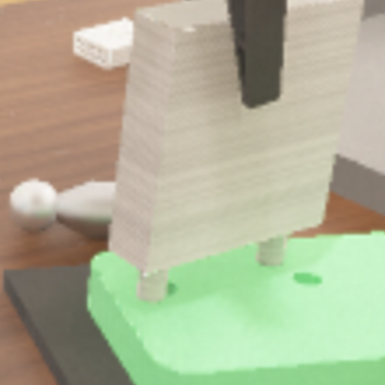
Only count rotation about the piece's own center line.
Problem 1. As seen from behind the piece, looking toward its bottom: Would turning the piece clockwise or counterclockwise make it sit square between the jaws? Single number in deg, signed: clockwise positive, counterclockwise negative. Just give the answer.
18
